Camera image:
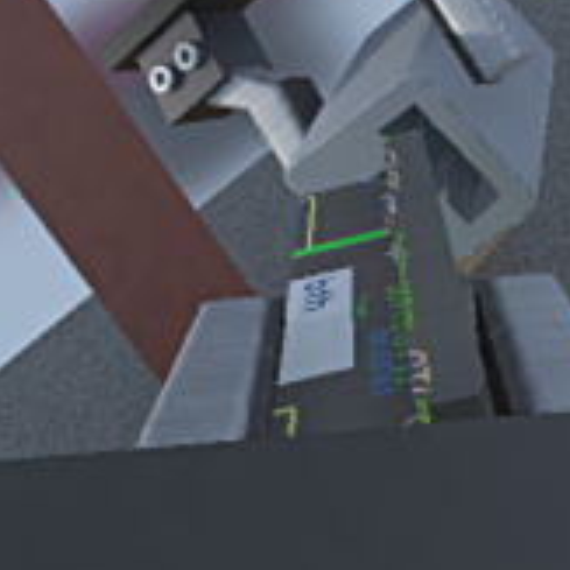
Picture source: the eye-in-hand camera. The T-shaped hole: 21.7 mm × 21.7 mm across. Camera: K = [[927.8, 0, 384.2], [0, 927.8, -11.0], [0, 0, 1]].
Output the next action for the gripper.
Tilt the gripped T-shaped peg's rear end 10° left and 16° farther from the camera, pivoting on its tip. Roll it 30° counterclockwise, as seen from its rear end. Shift the gripped T-shaped peg 0.005 m right and 0.004 m farther from the camera. Then slide it straight in.
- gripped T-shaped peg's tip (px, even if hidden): (371, 202)
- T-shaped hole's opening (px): (411, 186)
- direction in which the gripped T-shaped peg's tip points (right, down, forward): [-0.04, -0.15, 0.99]
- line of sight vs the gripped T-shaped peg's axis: 22°
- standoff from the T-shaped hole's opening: 0.014 m
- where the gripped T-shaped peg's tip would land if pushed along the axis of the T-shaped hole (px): (392, 153)
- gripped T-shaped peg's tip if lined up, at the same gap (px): (393, 238)
